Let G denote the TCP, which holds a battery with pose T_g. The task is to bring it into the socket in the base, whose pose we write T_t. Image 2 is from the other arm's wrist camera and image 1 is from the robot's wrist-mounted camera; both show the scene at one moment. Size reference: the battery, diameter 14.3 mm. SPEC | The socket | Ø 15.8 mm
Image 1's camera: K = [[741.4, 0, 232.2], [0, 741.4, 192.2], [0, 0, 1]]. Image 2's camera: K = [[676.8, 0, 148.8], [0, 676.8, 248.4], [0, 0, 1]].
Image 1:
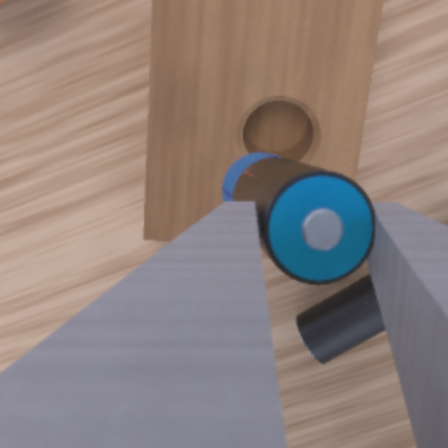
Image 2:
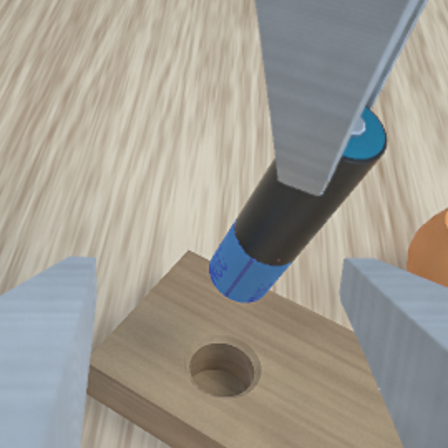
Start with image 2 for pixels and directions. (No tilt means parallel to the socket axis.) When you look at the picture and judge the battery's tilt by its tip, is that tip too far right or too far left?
The tip is too far left.
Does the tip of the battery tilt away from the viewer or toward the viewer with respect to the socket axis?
away
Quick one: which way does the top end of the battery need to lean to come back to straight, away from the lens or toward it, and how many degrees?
Away from the lens, 11.1°
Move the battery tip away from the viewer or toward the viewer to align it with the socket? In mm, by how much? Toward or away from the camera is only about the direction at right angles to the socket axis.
5 mm toward
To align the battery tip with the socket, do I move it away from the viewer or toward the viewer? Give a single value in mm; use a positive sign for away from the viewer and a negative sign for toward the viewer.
-5
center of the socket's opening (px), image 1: [278, 136]
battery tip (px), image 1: [259, 189]
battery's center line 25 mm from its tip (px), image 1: [283, 205]
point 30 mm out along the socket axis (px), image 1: [288, 187]
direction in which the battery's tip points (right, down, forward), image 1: [-0.11, -0.10, 0.99]
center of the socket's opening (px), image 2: [222, 365]
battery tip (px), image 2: [239, 274]
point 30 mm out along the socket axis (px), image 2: [239, 281]
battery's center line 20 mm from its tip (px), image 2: [274, 226]
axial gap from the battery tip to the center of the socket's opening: 27 mm
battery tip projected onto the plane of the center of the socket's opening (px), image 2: [224, 347]
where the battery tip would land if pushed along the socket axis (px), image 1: [255, 144]
